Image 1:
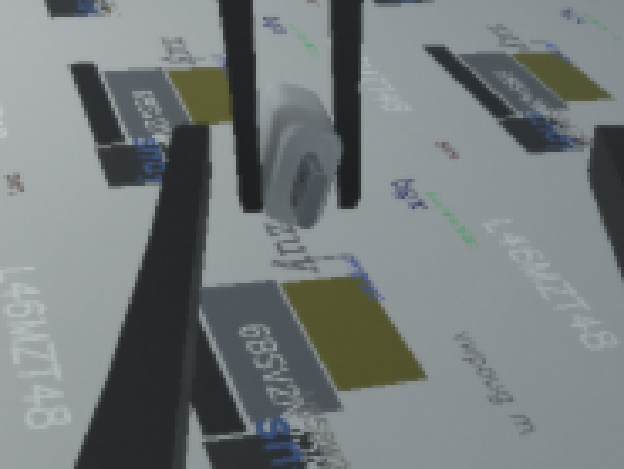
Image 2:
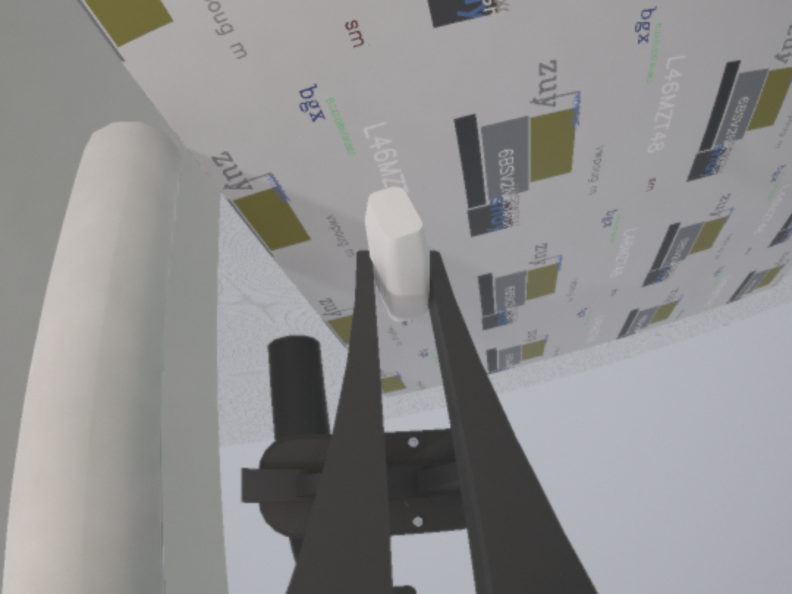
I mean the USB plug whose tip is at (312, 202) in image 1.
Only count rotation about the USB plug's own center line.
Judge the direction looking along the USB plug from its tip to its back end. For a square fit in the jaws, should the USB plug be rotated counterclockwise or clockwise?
Counterclockwise
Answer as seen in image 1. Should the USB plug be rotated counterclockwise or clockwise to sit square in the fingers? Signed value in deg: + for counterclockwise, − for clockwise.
18
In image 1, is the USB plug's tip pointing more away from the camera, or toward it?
Toward
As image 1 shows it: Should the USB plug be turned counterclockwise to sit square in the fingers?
Yes
